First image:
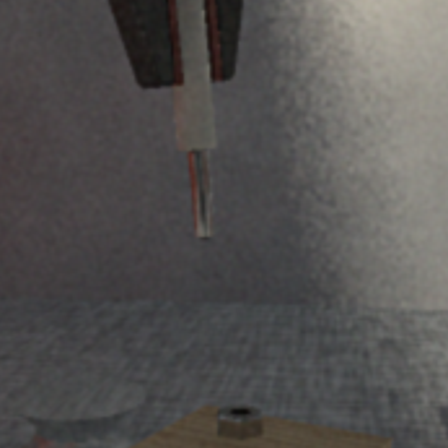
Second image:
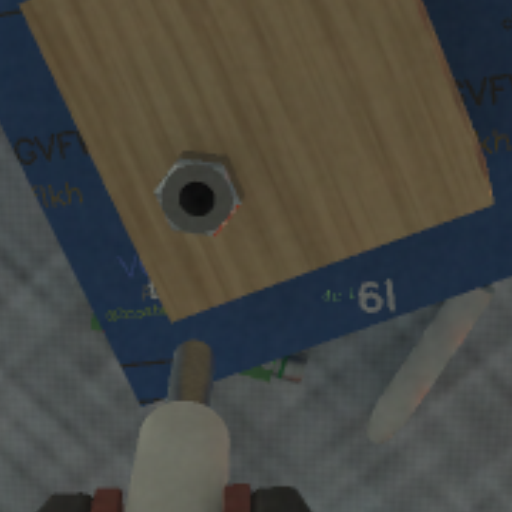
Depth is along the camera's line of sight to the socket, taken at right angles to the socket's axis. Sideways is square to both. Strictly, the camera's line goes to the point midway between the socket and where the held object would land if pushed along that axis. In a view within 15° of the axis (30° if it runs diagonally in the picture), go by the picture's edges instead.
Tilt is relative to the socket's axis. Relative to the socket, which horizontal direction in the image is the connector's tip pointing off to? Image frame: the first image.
Right
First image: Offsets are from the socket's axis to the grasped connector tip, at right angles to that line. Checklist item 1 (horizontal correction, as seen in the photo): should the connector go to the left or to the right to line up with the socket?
Right
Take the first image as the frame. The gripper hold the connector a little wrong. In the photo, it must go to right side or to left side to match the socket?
Right side
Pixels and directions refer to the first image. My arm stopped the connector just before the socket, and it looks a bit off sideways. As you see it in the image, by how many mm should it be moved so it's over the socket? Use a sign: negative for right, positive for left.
-7.1 mm
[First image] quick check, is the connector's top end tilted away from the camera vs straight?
no
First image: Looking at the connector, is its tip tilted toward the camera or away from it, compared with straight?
away
